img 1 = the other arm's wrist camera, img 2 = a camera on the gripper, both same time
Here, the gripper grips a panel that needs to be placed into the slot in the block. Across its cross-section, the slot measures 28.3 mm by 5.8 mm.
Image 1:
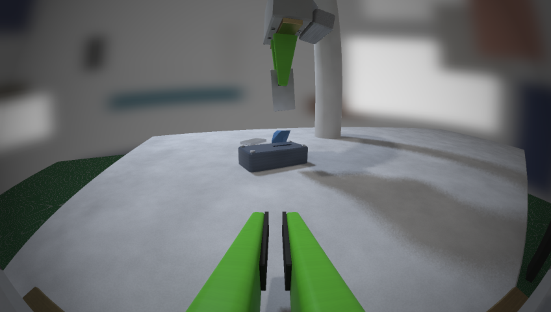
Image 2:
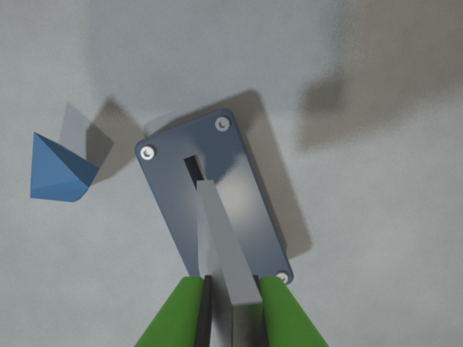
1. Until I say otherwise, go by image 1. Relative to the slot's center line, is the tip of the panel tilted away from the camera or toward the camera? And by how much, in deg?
11° away
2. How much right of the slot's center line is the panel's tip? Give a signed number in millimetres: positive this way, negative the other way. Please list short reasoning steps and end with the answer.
Tip at (284, 110), slot at (282, 145)
Gap along the axis ≈ 45.9 mm
Pushed straight in, it lands at (283, 145)
Its miss has a component of 1.6 px right
Scale that way ≈ 0.77 px/mm
Offset = 1.6 / 0.77 = 2.1 mm
=> 2.1
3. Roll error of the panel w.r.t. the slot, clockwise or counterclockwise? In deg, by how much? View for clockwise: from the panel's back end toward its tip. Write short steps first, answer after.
Across its tip, its midline runs from (273, 111) to (294, 109)
Matched to the slot, that would run from (275, 111) to (293, 108)
So it's rolled about 21° clockwise
=> 21° clockwise
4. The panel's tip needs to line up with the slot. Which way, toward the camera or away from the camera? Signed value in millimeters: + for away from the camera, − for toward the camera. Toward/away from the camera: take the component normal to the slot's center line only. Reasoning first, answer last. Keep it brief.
Image 1: tip at (284, 110), slot at (282, 145)
Image 2: tip at (205, 224), slot at (203, 188)
Let g be the gap along the axis, d the offset away from image 1's camera, and s the offset to the right in image 1
s ≈ 2.1 mm
In image 1 it looks 44.3 mm out along the axis: 0.98 g + 0.2 d = 44.3
In image 2 it looks 3.1 mm across the axis (right is positive): -1.0 d - 0.06 s = 3.1
Solving: g = 45.9 mm, d = -3.2 mm
=> 3.2
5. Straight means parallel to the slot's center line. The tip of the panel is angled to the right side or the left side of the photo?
It is angled to the right side.
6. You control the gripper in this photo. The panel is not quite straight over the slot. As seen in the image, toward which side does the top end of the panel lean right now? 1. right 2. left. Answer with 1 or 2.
2
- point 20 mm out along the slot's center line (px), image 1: (282, 130)
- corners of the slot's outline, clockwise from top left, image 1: (271, 146), (290, 144), (292, 144), (273, 146)
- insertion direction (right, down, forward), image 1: [-0.01, 0.97, 0.25]
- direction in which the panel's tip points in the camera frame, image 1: [0.08, 0.90, 0.43]
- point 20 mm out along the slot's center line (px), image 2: (199, 202)
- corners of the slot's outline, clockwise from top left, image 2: (183, 159), (196, 154), (222, 216), (209, 221)
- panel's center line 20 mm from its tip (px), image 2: (215, 263)
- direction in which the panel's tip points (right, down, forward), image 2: [-0.19, -0.32, 0.93]
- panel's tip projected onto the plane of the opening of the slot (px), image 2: (211, 185)
